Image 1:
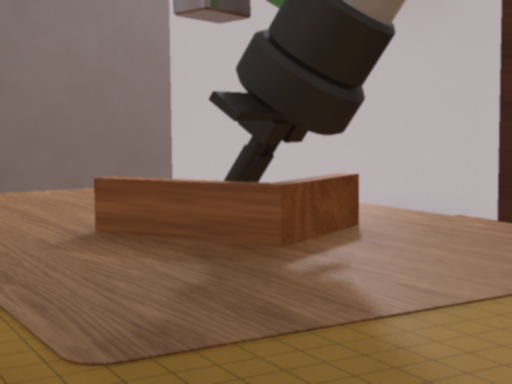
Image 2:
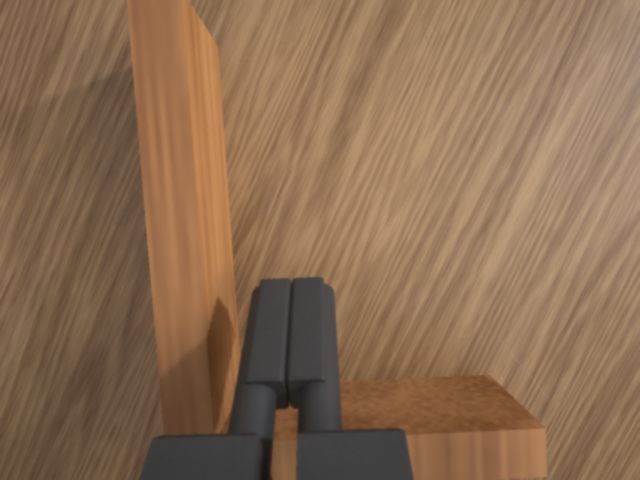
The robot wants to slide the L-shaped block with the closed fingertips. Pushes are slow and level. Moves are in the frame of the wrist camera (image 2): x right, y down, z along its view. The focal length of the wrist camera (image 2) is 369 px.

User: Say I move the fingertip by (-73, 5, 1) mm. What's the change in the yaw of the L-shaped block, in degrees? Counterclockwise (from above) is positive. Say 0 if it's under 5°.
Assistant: 6
